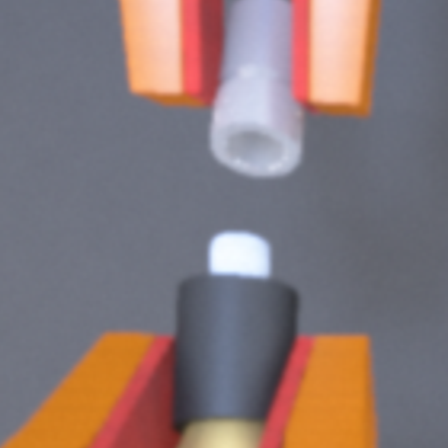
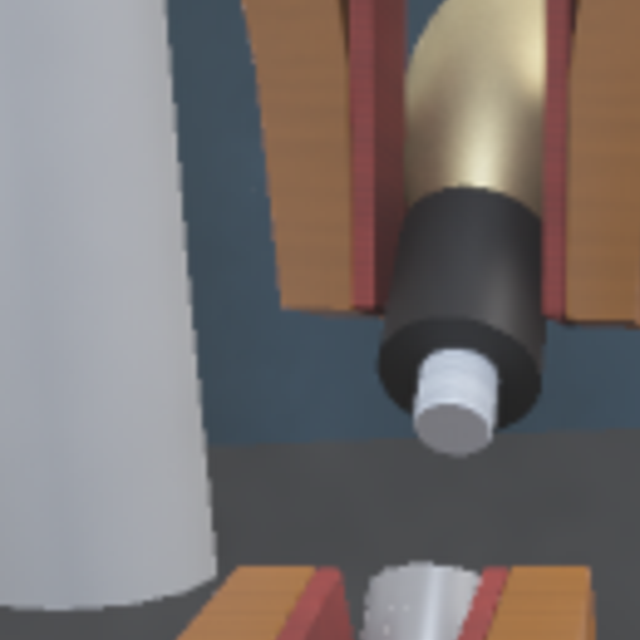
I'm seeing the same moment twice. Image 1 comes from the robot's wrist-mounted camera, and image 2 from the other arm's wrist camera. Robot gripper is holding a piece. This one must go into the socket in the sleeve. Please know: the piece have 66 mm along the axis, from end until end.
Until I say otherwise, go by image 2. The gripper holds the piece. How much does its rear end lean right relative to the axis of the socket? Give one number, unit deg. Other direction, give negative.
1
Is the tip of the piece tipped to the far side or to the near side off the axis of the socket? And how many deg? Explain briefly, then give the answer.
Tip at (452, 429)
50 mm back along its center line: (497, 97)
If it were straight, that would be at (499, 33)
The difference has a component of 58.5 px to the far side
At about 6.87 px/mm, that's 58.5 / 6.87 = 8.5 mm
Its rear end leans asin(8.5 / 50) = 10° that way, so its tip points to the near side
Final answer: Near side, 10°
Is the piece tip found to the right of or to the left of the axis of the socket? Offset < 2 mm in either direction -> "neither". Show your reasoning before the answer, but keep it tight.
Tip at (452, 429), socket at (438, 597)
Gap along the axis ≈ 16.6 mm
Pushed straight in, it lands at (434, 586)
Its miss has a component of 4.9 px left
Scale that way ≈ 11.52 px/mm
Offset = 4.9 / 11.52 = 0.4 mm
Final answer: neither
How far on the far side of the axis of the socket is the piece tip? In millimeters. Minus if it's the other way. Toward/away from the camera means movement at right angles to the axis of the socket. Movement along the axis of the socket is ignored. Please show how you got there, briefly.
Image 2: tip at (452, 429), socket at (438, 597)
Image 1: tip at (240, 244), socket at (255, 150)
Let g be the gap along the axis, d the offset away from image 2's camera, and s the offset to the right in image 2
s ≈ -0.4 mm
In image 2 it looks 15.7 mm out along the axis: 0.89 g - 0.46 d = 15.7
In image 1 it looks 12.4 mm out along the axis: 0.81 g + 0.51 d + 0.28 s = 12.4
Solving: g = 16.7 mm, d = -1.9 mm
Final answer: -1.9
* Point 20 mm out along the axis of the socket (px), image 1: (241, 274)
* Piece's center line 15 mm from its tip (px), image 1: (236, 353)
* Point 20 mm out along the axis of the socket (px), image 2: (459, 411)
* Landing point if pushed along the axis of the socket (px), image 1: (252, 141)
